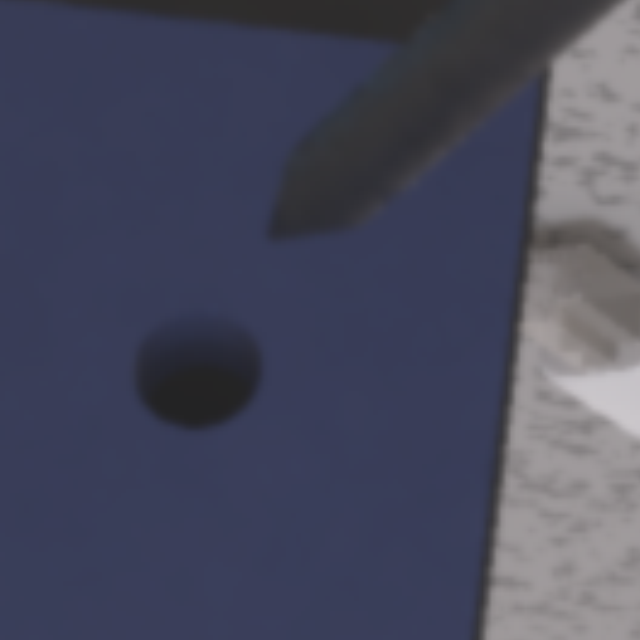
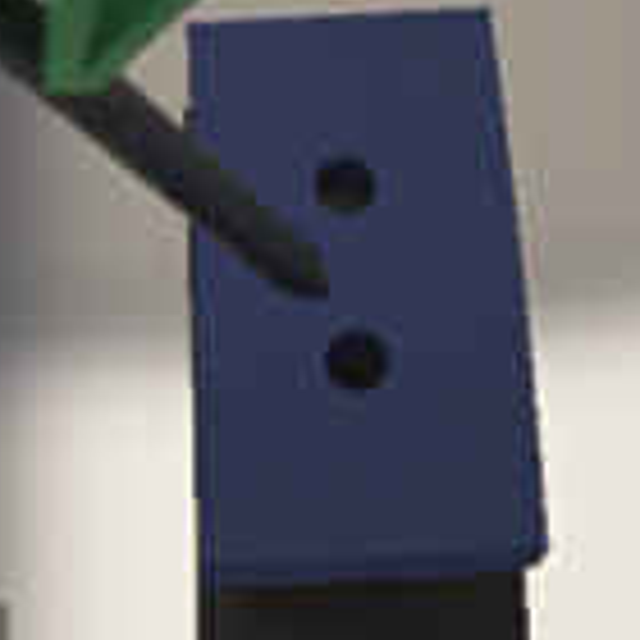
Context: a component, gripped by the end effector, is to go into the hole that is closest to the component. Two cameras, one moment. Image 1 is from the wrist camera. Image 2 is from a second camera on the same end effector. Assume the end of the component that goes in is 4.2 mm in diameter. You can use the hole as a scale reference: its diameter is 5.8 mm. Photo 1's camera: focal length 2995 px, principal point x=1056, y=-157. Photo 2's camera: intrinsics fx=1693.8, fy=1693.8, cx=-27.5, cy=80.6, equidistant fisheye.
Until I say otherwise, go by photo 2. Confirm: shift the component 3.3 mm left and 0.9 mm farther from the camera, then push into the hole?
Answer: No. That move goes the wrong way. Swing the component's back end 21 degrees right and 6 degrees farther from the camera, pivoting on its tip. Shift the component 3.3 mm right and 0.9 mm farther from the camera. Then slide it straight in.
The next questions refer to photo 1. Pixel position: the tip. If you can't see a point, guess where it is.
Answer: x=273, y=234
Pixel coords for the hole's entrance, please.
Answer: x=198, y=369
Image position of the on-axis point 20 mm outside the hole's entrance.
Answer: x=189, y=203
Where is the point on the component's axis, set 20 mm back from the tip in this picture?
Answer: x=477, y=52
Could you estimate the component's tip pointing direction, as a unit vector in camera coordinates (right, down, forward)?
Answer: [-0.57, 0.43, 0.70]
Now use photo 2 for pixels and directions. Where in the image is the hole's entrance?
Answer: x=357, y=360
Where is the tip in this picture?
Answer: x=326, y=295
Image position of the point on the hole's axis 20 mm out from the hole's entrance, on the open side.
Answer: x=371, y=275
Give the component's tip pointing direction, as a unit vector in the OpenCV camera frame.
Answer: [0.51, 0.39, 0.77]
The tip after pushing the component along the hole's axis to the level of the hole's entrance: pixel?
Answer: x=319, y=365
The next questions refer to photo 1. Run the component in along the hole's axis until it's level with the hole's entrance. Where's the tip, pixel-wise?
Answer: x=272, y=371
